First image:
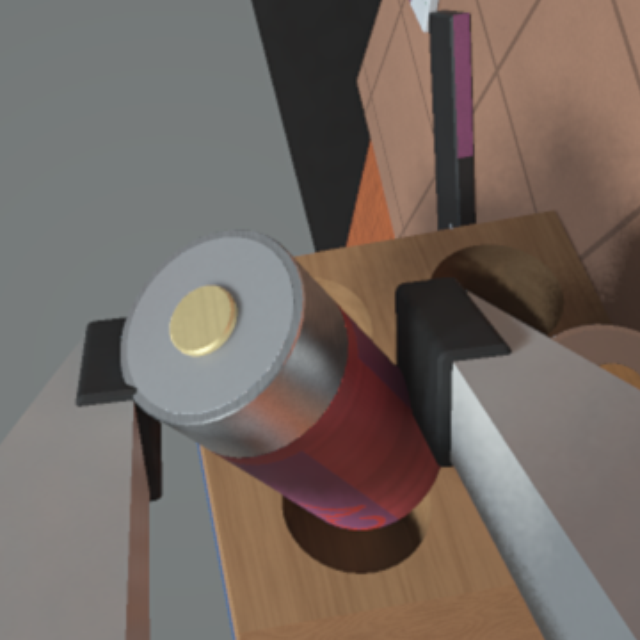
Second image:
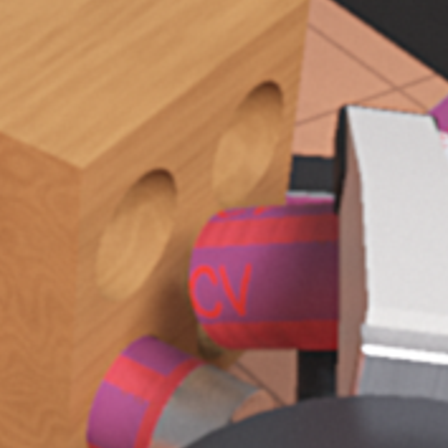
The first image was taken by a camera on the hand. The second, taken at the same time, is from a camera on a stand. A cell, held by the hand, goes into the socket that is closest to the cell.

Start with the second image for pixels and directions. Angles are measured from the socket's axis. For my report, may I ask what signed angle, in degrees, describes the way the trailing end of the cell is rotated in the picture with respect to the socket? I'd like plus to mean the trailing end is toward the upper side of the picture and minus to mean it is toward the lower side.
+20.6°

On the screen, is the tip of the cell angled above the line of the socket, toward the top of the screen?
No

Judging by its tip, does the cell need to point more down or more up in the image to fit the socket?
up

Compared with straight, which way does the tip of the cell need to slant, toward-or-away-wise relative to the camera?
Toward the camera

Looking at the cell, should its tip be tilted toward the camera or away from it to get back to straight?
toward

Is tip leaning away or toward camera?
away
